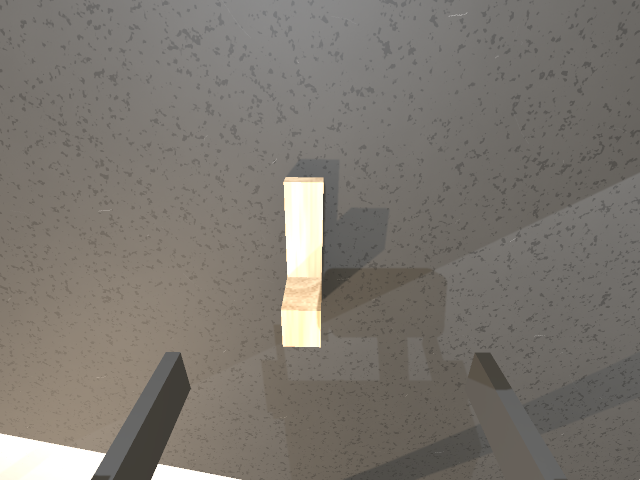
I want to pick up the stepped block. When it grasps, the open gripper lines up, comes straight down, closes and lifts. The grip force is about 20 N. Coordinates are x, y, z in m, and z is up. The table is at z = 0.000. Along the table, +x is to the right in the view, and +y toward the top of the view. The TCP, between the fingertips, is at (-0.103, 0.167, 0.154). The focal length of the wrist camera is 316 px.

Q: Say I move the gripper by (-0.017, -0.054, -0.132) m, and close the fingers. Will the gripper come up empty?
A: No
